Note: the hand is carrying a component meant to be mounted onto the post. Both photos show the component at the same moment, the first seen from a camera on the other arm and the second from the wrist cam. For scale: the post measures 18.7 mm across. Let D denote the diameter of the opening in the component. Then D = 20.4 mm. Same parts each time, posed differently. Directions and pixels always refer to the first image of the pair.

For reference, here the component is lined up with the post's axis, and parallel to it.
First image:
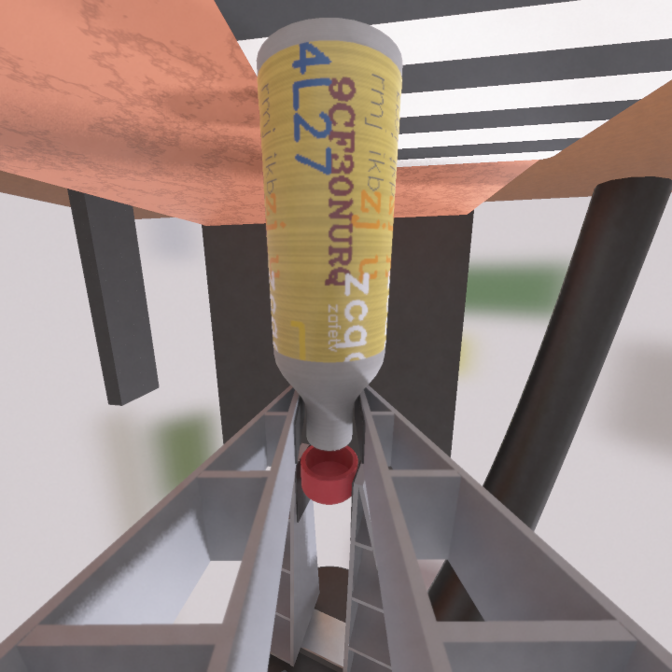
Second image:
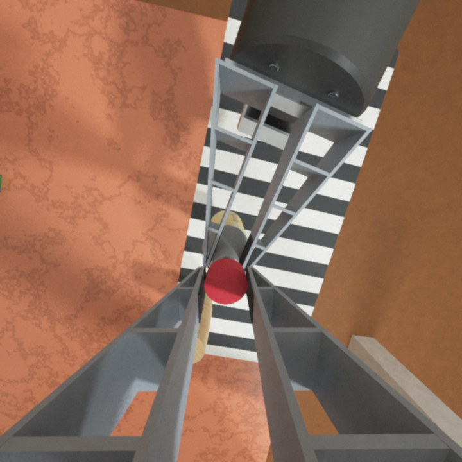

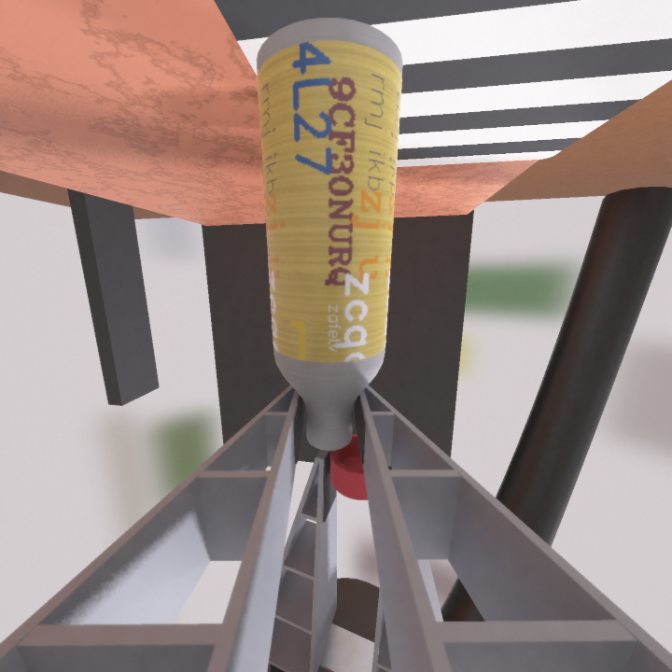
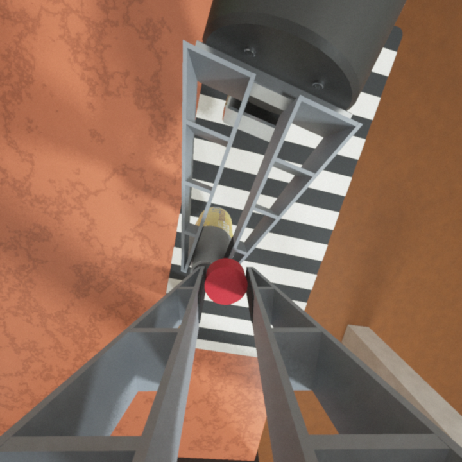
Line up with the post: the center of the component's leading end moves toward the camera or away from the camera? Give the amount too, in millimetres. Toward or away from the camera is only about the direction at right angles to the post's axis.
Away, 4.5 mm
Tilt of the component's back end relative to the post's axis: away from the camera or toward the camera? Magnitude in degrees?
Toward, 2°
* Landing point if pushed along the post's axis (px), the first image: (360, 444)
